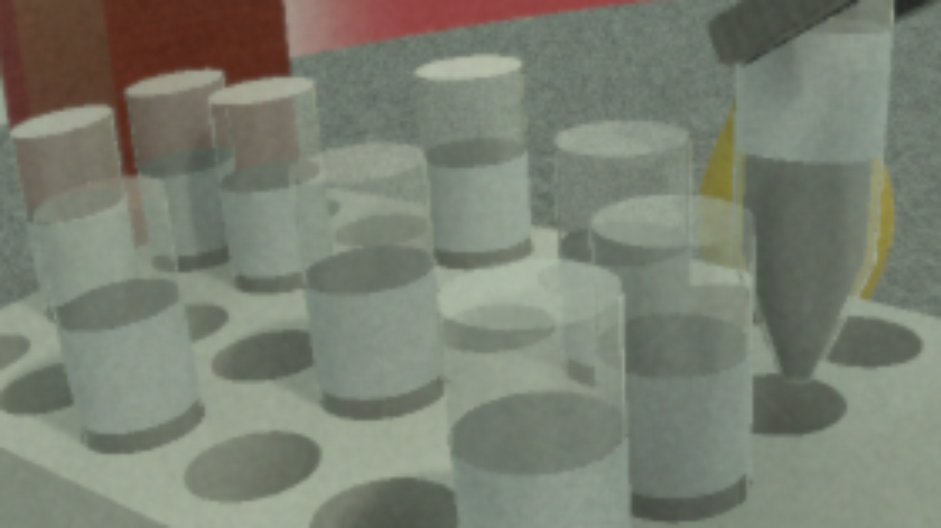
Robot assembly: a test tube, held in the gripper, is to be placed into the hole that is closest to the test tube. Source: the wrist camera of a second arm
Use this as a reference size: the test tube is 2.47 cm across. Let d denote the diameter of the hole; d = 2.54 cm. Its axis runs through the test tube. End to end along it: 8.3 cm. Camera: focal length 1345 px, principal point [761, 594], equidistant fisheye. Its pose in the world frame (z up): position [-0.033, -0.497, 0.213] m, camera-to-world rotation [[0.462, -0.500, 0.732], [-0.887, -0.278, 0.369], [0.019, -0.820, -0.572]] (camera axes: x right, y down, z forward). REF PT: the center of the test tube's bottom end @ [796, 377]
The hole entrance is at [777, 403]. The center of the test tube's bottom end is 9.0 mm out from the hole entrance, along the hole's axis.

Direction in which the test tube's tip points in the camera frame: [-0.04, 0.86, 0.51]
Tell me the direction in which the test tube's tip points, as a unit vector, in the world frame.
[-0.08, -0.02, -1.00]
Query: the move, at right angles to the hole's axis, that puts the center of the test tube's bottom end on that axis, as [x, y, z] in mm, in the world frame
[5.4, 6.2, 0.0]
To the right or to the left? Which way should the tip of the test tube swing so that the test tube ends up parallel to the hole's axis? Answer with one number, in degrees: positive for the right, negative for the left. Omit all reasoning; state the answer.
1
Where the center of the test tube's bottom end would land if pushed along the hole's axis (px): [795, 423]
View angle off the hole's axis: 63°
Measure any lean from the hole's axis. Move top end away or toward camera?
toward
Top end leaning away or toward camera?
away
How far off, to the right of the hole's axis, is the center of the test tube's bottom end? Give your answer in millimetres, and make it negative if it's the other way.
3.2
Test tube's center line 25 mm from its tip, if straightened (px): [801, 244]
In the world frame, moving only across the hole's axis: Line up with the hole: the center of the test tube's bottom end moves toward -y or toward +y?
+y
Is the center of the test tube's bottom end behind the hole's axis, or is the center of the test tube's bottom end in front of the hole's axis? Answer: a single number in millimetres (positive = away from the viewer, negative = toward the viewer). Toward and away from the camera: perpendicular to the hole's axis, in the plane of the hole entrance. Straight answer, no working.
-7.6
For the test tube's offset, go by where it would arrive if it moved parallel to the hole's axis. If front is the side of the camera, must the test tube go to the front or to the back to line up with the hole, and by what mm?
To the back, 7.6 mm.
